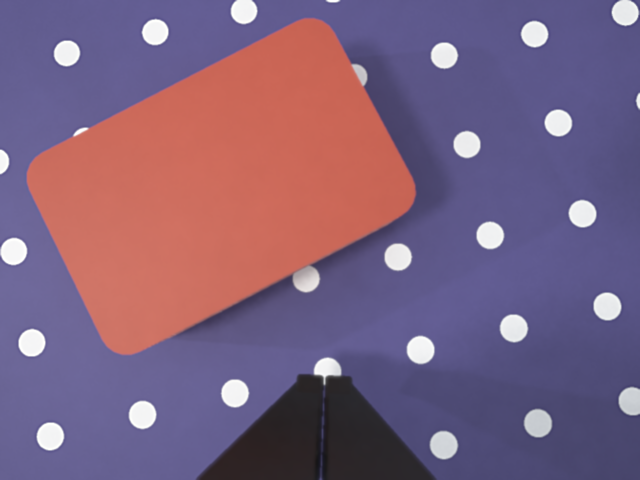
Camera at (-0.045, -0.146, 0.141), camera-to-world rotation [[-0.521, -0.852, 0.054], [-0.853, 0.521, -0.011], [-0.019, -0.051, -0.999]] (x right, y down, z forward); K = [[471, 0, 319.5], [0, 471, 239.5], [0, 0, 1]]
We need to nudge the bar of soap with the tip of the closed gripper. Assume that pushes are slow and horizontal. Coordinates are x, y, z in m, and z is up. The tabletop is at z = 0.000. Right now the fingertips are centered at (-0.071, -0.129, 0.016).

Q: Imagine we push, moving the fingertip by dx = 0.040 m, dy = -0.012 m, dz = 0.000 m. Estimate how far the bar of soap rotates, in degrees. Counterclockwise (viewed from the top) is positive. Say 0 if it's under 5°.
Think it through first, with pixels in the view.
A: The push goes from (324, 386) to (282, 231).
In the view, it goes mostly up.
The center of mass is at (230, 191).
The push's line passes right of the center of mass.
Pushing up, right of the center of mass, turns it counterclockwise.
Answer: 6
